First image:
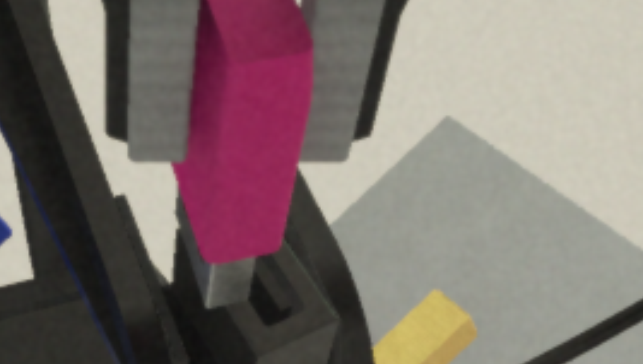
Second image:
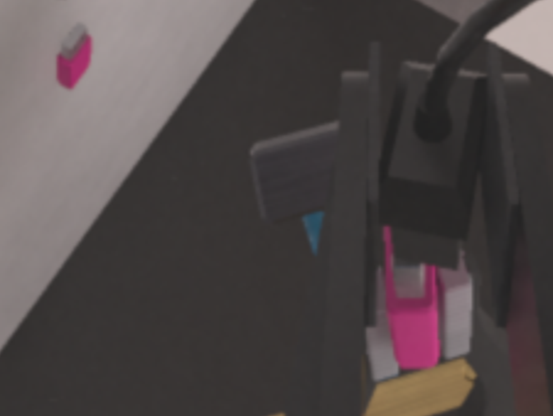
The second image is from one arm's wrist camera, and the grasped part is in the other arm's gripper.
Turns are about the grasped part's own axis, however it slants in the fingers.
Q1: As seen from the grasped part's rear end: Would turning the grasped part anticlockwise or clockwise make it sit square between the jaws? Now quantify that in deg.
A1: Clockwise, 14 degrees
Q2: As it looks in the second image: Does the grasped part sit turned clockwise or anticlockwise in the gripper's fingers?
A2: Clockwise
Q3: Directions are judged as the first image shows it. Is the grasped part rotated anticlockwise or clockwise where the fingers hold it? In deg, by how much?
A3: Anticlockwise, 14 degrees
